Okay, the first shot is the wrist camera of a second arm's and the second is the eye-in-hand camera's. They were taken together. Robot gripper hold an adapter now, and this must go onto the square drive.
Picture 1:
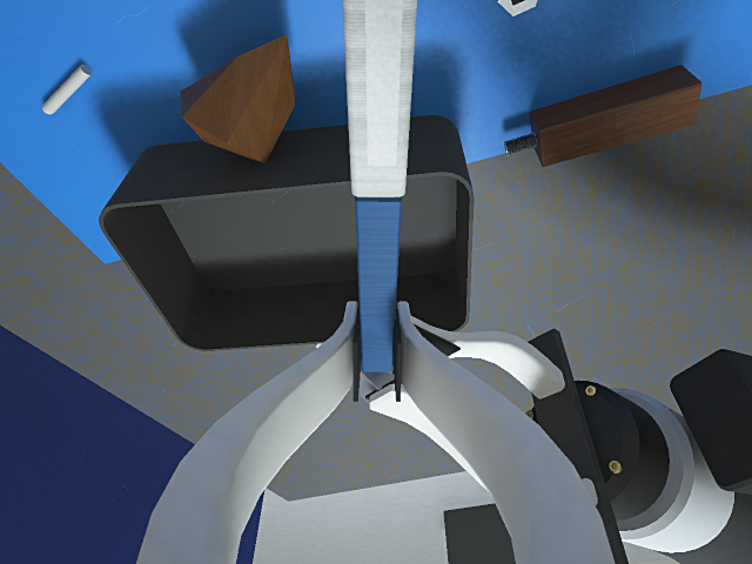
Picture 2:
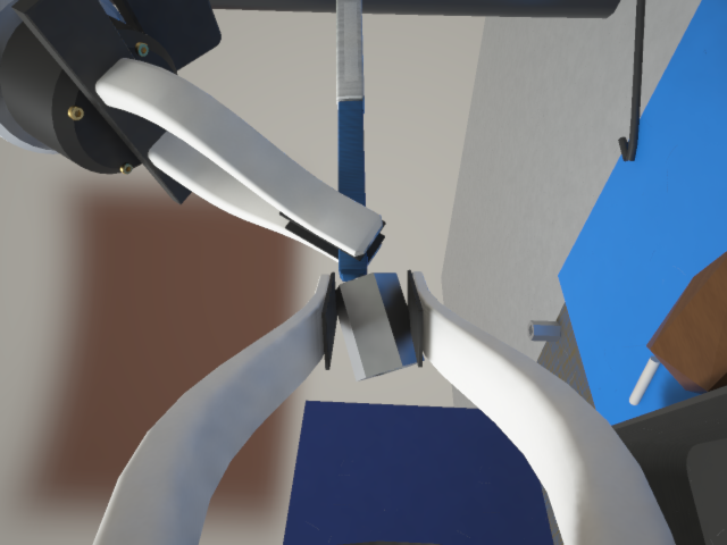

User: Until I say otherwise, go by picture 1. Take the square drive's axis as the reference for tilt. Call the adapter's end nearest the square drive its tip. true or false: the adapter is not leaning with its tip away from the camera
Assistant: true

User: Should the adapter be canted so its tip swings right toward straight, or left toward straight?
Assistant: Left

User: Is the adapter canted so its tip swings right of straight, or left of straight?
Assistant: Right

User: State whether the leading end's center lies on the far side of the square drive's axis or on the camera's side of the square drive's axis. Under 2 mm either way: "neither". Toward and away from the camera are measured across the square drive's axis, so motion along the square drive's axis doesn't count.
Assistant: Far side

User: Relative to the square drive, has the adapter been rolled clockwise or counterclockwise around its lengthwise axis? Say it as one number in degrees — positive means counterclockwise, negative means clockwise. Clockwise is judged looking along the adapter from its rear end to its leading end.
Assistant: 13.5

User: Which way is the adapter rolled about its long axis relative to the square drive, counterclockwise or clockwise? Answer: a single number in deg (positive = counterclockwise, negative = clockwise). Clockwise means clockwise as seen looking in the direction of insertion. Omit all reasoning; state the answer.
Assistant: 13.5
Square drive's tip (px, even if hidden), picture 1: (377, 360)
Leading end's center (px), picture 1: (386, 357)
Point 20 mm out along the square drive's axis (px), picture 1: (377, 389)
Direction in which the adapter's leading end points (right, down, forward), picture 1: [0.09, -0.42, -0.90]
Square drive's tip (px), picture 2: (353, 277)
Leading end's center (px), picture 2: (363, 283)
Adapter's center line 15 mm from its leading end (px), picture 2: (376, 327)
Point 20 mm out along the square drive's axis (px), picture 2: (354, 336)
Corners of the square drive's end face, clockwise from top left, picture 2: (340, 273), (364, 273), (365, 281), (342, 282)
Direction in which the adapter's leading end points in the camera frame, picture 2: [-0.28, -0.92, 0.26]
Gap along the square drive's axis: 3.2 mm
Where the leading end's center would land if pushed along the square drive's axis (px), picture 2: (363, 274)
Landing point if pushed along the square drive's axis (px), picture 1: (386, 351)

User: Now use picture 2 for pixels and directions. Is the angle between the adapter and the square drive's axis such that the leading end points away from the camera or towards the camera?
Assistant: Towards

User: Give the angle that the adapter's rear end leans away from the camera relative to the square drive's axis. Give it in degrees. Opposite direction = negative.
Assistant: 5.2
